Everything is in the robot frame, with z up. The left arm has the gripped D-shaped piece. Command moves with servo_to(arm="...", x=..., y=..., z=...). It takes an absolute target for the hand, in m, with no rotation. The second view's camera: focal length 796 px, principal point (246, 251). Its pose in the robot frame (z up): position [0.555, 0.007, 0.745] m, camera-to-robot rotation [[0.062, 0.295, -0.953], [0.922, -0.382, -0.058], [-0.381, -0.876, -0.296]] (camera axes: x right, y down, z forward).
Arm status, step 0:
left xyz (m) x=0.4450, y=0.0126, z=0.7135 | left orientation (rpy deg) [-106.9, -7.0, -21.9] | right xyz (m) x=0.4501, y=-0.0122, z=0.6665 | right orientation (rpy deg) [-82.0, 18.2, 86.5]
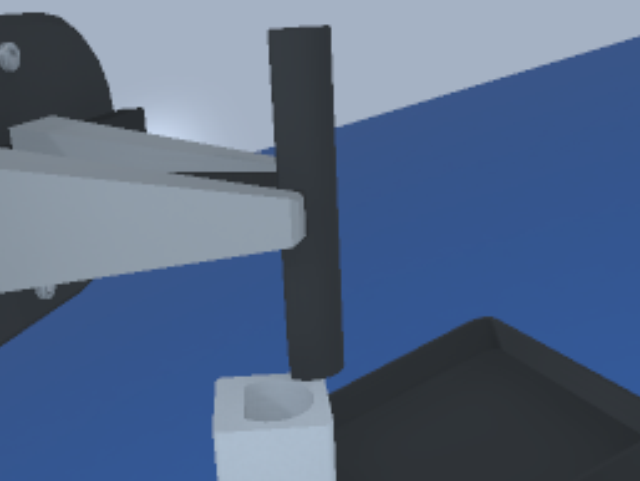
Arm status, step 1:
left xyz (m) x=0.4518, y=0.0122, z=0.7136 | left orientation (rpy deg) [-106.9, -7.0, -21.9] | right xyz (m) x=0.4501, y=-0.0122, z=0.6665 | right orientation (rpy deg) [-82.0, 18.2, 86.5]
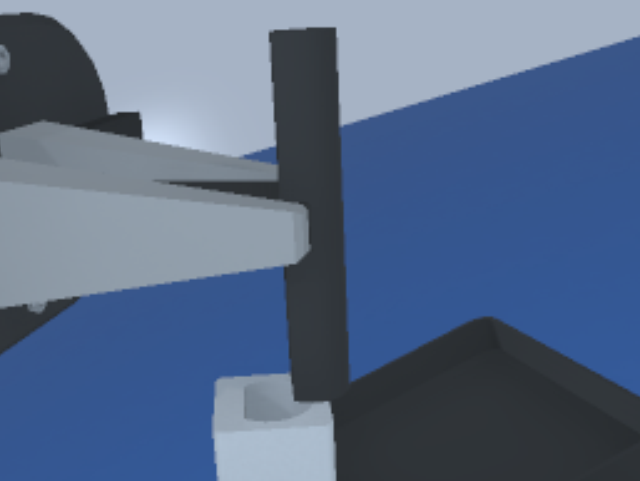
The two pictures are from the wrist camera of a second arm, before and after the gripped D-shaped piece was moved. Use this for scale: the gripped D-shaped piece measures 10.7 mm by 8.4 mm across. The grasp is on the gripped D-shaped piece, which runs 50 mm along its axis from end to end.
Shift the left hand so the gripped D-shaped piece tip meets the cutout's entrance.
servo_to(arm="left", x=0.4548, y=0.0061, z=0.7155)
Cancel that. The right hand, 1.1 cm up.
servo_to(arm="right", x=0.4501, y=-0.0122, z=0.6775)
